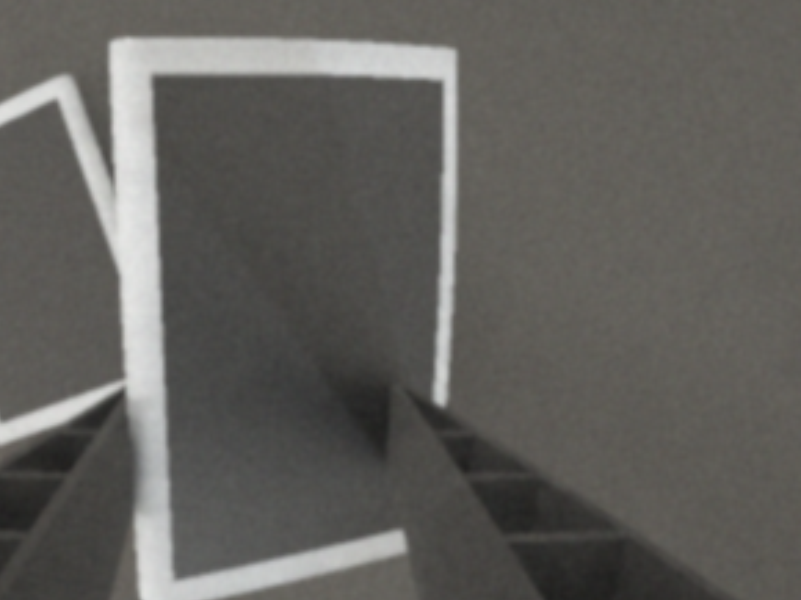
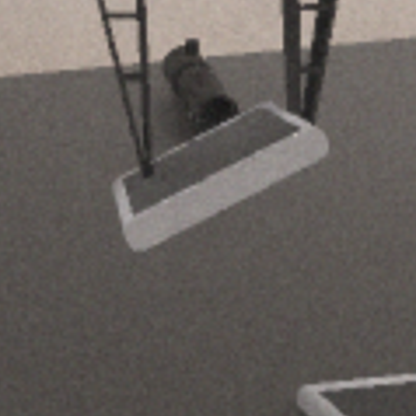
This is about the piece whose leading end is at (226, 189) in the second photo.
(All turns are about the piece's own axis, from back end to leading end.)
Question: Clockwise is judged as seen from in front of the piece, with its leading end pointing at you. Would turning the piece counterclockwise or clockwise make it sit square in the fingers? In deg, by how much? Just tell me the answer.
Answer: 24° clockwise
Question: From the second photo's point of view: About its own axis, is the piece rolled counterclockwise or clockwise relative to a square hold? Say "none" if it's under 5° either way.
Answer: counterclockwise
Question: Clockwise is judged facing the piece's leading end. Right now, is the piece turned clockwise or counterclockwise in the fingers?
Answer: counterclockwise
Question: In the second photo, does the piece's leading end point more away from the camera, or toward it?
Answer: toward
